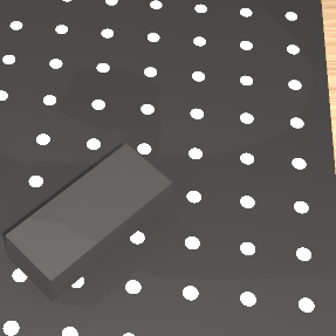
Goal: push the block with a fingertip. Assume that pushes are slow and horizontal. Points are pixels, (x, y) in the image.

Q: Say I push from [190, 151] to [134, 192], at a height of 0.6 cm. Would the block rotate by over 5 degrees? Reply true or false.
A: false
